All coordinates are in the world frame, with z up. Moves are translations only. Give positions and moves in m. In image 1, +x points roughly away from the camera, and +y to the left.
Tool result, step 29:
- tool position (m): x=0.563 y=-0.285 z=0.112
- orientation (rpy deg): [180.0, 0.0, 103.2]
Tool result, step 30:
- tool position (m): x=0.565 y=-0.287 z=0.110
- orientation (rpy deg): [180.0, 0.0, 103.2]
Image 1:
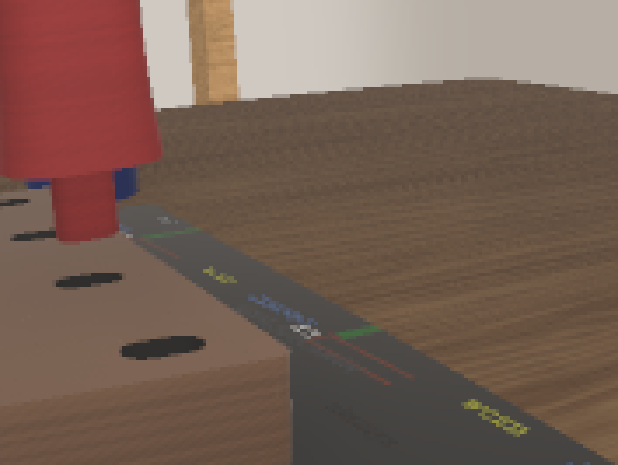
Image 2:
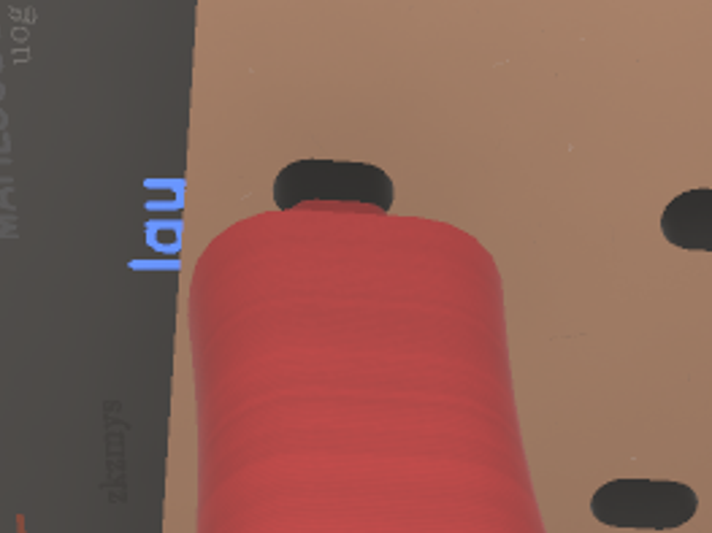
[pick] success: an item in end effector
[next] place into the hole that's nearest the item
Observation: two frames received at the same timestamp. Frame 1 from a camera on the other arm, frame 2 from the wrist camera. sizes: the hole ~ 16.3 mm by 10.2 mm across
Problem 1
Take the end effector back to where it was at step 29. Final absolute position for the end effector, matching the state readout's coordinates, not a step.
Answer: x=0.563 y=-0.285 z=0.112
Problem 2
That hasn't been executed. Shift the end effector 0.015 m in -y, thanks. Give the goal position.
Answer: x=0.565 y=-0.302 z=0.110
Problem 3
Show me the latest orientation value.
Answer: [180.0, 0.0, 103.2]
